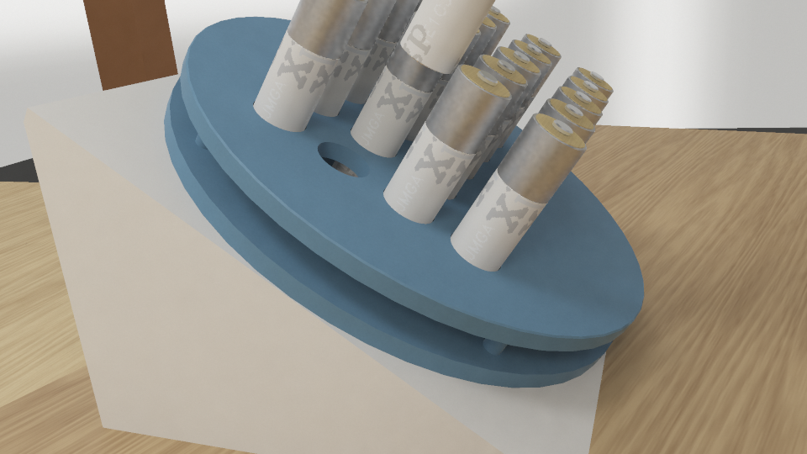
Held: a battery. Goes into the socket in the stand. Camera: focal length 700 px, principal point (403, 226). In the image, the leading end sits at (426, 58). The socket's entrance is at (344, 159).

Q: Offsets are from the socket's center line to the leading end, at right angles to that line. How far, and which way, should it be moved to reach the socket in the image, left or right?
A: 5.7 mm left

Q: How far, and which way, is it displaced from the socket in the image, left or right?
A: 5.7 mm right

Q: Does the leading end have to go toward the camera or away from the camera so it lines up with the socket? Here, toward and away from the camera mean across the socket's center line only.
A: Toward

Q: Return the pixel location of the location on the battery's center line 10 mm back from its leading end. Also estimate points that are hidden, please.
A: (447, 20)

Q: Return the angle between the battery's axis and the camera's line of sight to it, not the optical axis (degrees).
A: 75.1

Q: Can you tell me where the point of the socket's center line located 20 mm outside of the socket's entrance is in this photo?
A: (379, 93)

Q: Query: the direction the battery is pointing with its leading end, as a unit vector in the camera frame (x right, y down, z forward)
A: [-0.47, 0.75, 0.46]

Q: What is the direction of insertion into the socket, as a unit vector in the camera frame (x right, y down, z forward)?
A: [-0.47, 0.75, 0.46]

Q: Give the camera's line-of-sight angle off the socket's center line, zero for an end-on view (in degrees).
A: 64.8

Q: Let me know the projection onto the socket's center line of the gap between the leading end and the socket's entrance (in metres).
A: 0.0325

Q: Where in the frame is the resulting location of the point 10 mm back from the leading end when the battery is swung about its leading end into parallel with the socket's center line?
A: (447, 20)

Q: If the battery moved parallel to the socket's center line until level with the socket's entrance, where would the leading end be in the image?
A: (365, 167)
